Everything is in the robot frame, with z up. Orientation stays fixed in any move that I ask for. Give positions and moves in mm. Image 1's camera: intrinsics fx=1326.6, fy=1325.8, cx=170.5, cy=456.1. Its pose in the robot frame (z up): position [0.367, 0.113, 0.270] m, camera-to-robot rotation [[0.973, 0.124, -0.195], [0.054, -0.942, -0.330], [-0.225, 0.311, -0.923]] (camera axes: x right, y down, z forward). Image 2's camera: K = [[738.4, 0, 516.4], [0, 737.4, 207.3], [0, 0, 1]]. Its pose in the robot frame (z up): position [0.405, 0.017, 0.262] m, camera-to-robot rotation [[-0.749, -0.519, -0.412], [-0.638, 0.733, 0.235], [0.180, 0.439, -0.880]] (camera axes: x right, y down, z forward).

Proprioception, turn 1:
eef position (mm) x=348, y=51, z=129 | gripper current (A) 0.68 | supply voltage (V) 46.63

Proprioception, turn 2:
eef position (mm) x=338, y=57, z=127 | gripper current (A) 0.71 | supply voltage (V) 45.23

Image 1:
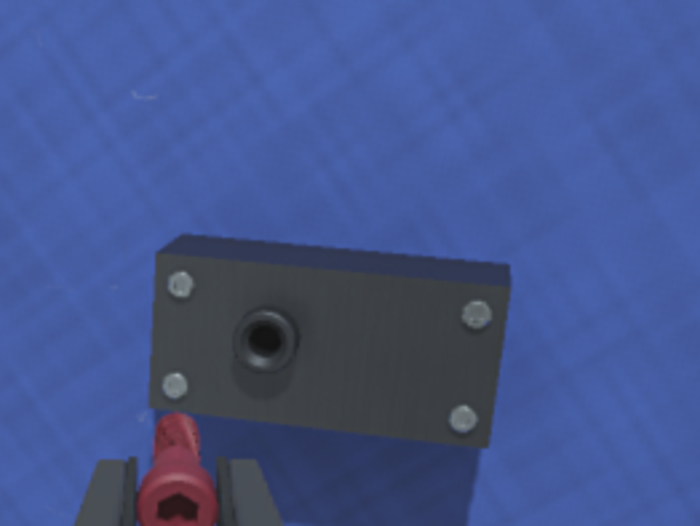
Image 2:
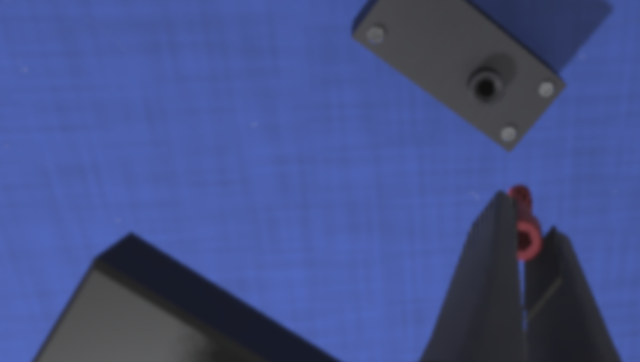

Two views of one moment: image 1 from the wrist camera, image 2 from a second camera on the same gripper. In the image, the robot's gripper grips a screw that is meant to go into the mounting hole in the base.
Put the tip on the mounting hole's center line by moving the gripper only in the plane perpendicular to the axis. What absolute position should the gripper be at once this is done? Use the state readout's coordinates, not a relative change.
x=338, y=52, z=127

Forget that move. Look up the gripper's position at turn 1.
x=348, y=51, z=129
